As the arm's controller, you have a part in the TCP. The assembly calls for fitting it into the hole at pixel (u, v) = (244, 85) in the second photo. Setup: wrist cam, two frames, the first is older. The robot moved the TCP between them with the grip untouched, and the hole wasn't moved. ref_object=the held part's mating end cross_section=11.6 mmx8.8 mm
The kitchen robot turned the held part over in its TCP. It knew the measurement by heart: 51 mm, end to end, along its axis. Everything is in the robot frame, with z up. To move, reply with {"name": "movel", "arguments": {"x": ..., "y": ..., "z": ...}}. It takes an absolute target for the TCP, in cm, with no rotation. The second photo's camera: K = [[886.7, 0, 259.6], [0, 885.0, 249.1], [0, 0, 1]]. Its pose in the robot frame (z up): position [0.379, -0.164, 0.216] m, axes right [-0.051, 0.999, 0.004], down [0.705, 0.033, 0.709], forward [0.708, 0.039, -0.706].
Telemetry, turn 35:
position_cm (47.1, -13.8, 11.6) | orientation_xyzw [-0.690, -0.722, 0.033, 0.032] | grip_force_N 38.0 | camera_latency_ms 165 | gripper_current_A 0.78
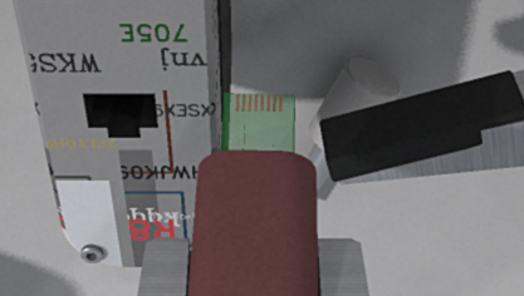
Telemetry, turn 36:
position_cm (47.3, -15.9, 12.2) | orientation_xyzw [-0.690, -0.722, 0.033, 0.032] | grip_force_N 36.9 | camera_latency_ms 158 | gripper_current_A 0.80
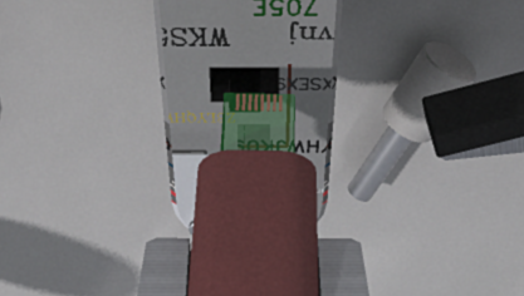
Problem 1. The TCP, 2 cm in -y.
{"name": "movel", "arguments": {"x": 47.3, "y": -17.9, "z": 12.2}}

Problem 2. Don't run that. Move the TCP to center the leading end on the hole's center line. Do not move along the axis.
{"name": "movel", "arguments": {"x": 47.6, "y": -16.1, "z": 12.2}}
